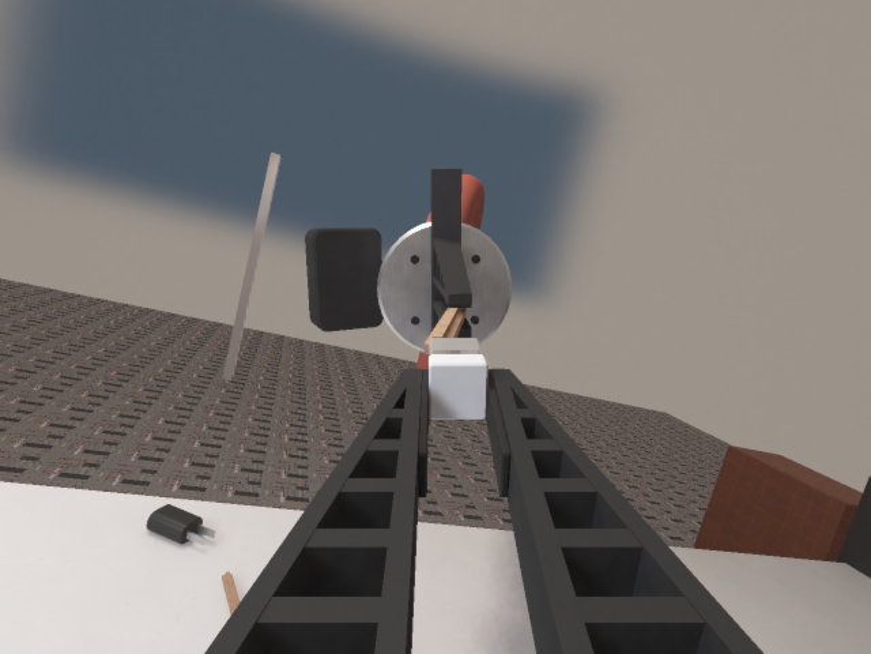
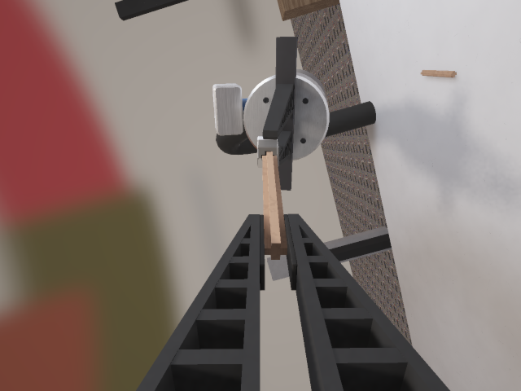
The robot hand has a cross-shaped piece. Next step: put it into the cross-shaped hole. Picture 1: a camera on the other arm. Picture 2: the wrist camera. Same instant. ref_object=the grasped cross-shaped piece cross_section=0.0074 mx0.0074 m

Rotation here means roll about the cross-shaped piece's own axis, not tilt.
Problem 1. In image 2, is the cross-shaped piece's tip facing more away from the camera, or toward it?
Away

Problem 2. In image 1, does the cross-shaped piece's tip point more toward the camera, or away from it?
Toward

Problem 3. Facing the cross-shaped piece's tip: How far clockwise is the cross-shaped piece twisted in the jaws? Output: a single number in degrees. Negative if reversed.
0

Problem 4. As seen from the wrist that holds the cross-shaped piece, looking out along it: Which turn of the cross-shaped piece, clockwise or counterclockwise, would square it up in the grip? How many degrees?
0 degrees
